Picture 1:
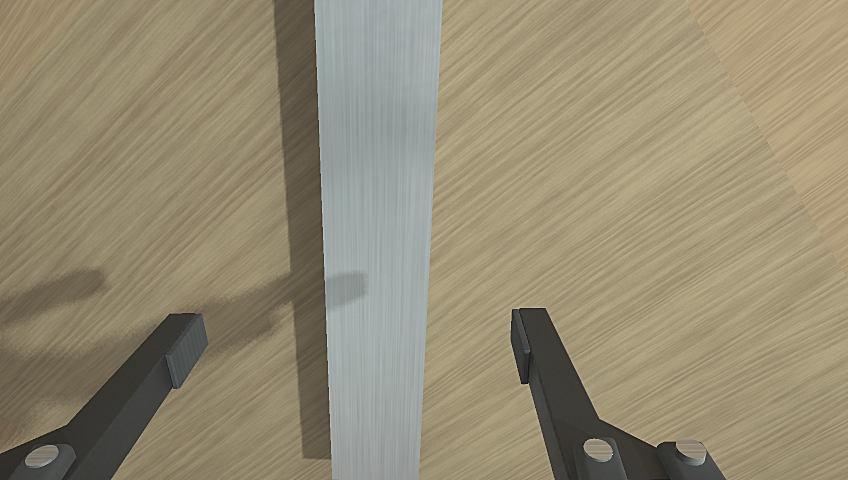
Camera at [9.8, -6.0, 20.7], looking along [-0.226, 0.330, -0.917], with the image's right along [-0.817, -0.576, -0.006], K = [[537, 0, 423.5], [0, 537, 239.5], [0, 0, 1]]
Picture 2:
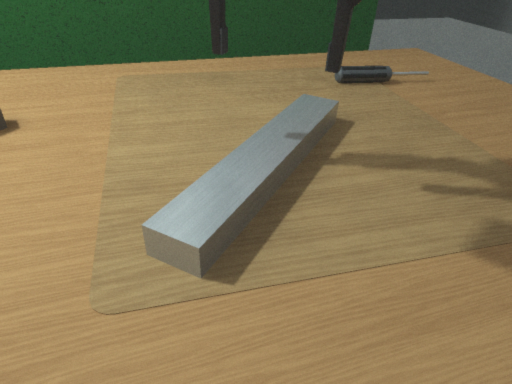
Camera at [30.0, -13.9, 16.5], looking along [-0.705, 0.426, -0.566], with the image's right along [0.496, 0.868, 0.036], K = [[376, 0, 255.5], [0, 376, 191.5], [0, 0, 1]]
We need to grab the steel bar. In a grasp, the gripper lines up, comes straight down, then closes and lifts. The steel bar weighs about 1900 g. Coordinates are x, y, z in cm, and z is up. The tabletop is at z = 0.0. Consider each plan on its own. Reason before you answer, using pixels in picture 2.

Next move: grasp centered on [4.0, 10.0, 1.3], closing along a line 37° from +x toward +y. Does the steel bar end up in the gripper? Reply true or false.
Open fingertips: [292, 116] and [369, 131]
Their height above the table: 1.3 cm
Way in: a finger hits the steel bar at [290, 107].
Answer: false

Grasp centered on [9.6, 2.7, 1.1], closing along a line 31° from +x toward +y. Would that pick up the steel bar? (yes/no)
Open fingertips: [259, 155] and [349, 181]
Their height above the table: 1.1 cm
Way in: a finger hits the steel bar at [256, 143].
Answer: no
